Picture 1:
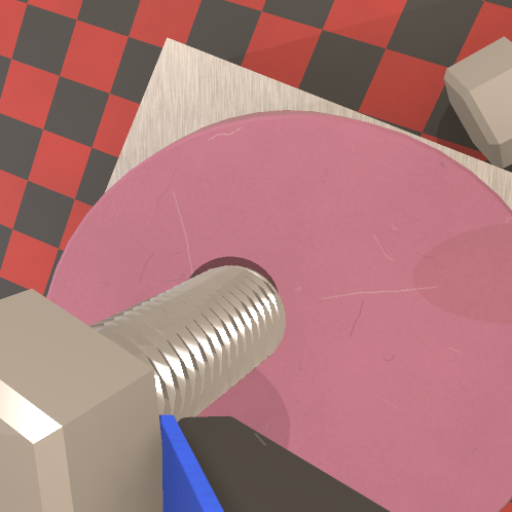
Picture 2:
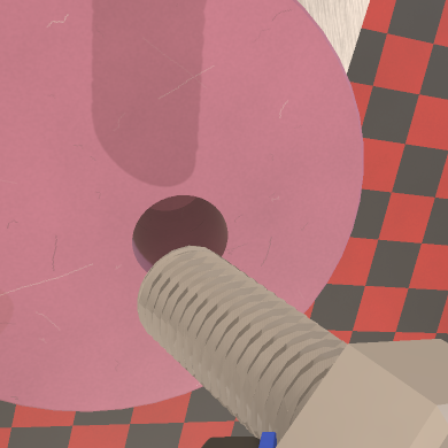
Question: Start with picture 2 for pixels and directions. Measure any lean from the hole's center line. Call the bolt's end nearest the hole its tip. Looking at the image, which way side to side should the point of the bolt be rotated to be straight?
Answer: Right
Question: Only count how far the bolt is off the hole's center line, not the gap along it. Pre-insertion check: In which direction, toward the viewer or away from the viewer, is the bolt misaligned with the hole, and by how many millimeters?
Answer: Away from the viewer, 2.8 mm
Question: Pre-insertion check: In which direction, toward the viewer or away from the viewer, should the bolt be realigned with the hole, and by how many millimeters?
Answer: Toward the viewer, 2.8 mm
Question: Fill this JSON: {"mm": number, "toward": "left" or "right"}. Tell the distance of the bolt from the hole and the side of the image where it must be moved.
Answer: {"mm": 1.7, "toward": "right"}
